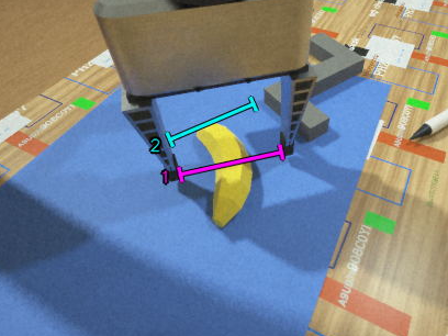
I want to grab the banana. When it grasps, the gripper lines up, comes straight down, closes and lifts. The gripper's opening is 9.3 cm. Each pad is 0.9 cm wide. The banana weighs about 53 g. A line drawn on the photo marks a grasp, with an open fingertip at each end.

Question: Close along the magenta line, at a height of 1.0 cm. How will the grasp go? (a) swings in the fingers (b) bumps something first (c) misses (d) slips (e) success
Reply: e
